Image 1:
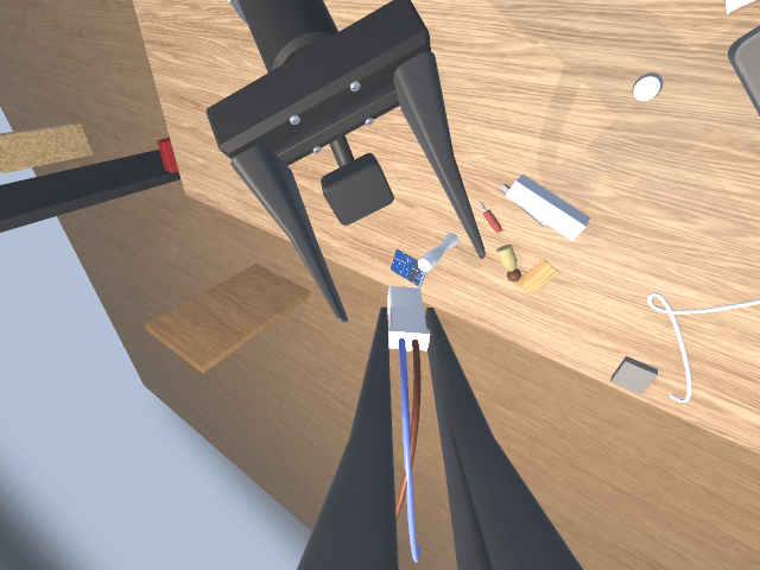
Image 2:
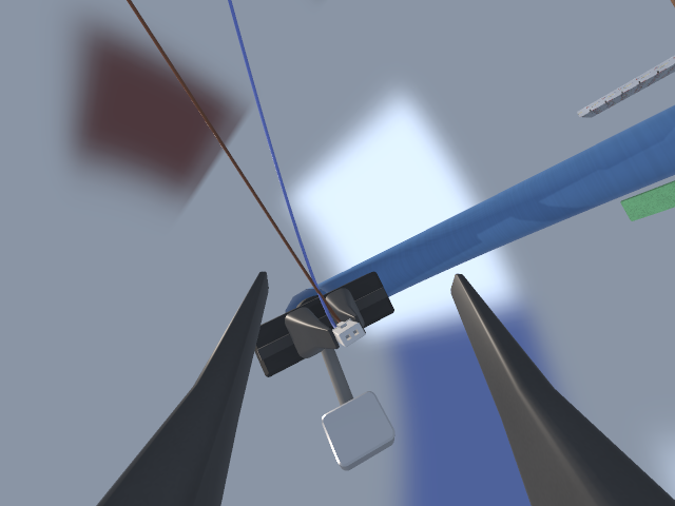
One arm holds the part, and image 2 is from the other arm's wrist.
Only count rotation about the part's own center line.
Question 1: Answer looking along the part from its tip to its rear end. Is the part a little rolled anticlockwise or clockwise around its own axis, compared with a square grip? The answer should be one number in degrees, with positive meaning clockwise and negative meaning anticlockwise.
-5
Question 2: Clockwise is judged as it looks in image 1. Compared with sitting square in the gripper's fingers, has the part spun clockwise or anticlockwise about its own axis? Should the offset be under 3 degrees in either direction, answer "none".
Clockwise
